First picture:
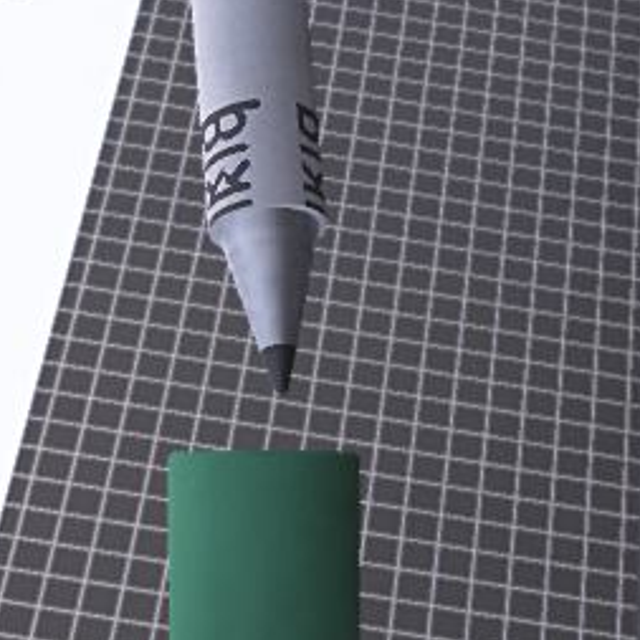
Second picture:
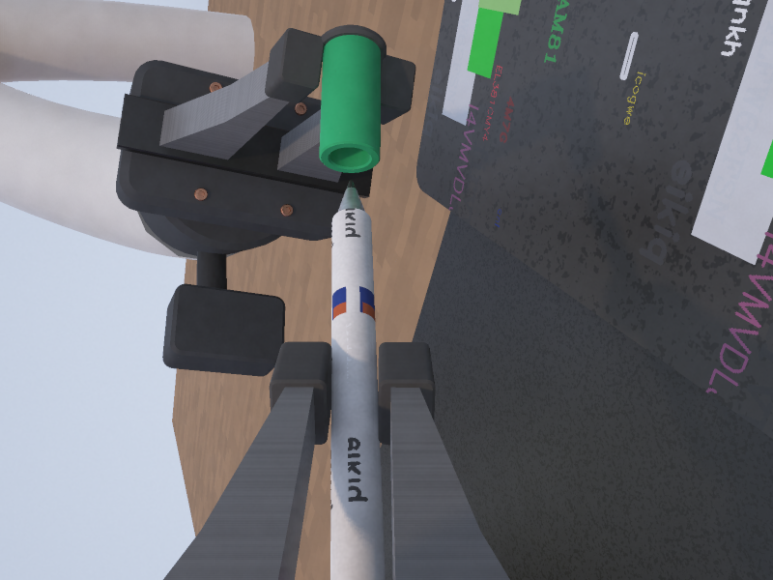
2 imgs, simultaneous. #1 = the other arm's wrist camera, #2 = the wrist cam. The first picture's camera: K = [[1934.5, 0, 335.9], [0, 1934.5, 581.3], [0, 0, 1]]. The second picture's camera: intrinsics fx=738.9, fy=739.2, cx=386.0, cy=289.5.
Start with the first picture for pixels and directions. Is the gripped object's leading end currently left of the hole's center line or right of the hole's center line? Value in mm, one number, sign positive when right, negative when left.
1.4

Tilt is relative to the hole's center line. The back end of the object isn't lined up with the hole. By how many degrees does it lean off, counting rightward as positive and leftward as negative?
-4°

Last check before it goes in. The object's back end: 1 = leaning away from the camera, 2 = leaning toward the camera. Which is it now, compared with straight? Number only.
1

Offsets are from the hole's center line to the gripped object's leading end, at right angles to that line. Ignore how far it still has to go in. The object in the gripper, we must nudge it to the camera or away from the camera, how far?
Away from the camera, 2.9 mm.

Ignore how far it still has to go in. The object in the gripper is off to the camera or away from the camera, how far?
To the camera, 2.9 mm.
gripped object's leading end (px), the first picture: [282, 391]
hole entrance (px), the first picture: [264, 452]
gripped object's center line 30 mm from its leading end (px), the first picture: [251, 27]
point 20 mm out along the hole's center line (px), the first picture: [262, 184]
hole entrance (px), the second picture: [349, 158]
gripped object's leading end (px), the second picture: [351, 181]
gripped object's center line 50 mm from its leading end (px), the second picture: [354, 359]
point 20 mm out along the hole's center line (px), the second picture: [348, 235]
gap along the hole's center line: 4.4 mm
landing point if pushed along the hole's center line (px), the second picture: [351, 165]
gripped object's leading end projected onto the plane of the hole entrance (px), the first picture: [282, 451]

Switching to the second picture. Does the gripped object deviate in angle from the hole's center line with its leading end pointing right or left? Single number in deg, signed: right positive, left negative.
-1
